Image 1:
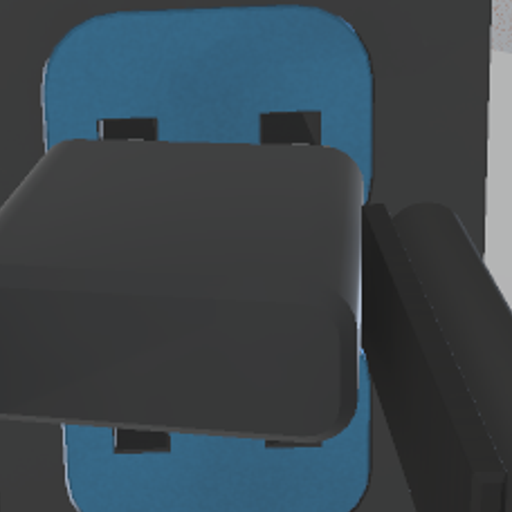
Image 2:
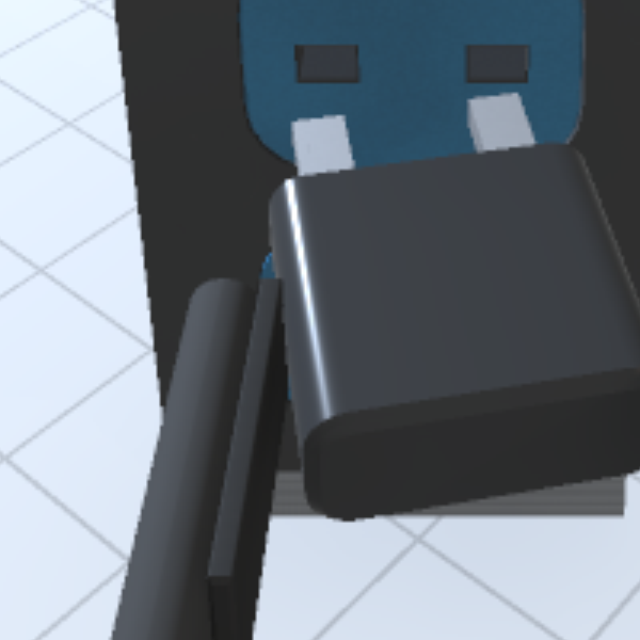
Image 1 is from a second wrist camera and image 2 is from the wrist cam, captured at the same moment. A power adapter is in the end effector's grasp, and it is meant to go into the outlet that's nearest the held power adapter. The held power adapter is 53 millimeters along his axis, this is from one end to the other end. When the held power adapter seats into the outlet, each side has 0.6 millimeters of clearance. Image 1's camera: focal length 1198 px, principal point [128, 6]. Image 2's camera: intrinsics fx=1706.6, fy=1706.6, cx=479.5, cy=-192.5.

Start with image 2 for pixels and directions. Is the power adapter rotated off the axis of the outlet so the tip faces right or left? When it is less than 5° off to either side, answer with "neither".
Left
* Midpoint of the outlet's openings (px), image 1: [209, 135]
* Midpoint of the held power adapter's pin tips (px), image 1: [217, 155]
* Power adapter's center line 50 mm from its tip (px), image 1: [142, 344]
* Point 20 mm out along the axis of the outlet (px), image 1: [220, 192]
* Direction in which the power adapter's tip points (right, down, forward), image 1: [0.20, -0.21, 0.96]
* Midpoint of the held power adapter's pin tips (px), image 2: [405, 117]
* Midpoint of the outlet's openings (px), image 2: [412, 64]
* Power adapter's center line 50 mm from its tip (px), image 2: [487, 432]
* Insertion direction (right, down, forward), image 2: [0.00, -0.46, 0.89]
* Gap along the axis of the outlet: 10 mm
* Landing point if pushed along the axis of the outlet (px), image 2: [408, 69]
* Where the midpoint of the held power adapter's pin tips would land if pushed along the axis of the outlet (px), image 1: [212, 129]
